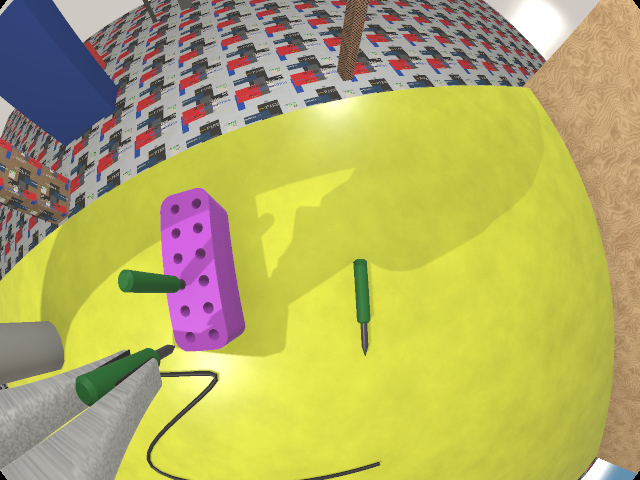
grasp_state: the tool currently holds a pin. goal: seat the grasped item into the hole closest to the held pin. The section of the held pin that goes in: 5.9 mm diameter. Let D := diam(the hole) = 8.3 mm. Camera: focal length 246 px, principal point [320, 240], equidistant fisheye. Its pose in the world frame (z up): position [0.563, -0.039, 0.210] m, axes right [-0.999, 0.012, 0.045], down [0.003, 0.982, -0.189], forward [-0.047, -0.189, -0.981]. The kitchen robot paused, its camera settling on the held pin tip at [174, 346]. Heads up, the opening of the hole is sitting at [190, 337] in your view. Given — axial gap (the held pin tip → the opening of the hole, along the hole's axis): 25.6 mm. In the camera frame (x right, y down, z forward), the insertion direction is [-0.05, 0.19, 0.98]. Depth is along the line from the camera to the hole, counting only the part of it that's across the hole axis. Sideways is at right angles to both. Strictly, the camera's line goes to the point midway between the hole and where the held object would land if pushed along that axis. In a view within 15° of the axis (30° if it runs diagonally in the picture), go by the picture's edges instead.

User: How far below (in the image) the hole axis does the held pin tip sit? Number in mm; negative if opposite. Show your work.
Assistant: Tip at [174, 346], hole at [190, 337]
Gap along the axis ≈ 25.6 mm
Pushed straight in, it lands at [192, 338]
Its miss has a component of 2.2 px toward the bottom of the picture
Scale that way ≈ 1.41 px/mm
Offset = 2.2 / 1.41 = 1.6 mm
Answer: 1.6
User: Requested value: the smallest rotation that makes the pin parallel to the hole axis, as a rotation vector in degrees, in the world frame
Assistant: [0, 6, 0]
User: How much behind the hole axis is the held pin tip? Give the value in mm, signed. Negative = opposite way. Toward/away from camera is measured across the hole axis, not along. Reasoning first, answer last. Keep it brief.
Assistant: Tip at [174, 346], hole at [190, 337]
Gap along the axis ≈ 25.6 mm
Pushed straight in, it lands at [192, 338]
Its miss has a component of 1.1 px toward the viewer
Scale that way ≈ 1.15 px/mm
Offset = 1.1 / 1.15 = 1.0 mm
Answer: -1.0
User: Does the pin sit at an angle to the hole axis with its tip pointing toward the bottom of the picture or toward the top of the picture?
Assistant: Up
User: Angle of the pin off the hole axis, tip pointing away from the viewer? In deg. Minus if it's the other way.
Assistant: 5
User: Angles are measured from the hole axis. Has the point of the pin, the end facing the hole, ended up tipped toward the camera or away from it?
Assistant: Away from it
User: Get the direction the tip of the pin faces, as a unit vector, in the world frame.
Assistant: [0.10, 0.00, -0.99]
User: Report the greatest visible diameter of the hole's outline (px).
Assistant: 12 px
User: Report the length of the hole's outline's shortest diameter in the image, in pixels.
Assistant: 9 px
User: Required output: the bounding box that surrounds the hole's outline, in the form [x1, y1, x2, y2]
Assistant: [185, 331, 195, 342]
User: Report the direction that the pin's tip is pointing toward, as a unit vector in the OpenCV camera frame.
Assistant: [-0.15, 0.18, 0.97]
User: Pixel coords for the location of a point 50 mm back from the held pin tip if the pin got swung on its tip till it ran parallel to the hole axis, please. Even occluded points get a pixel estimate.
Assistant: [123, 366]
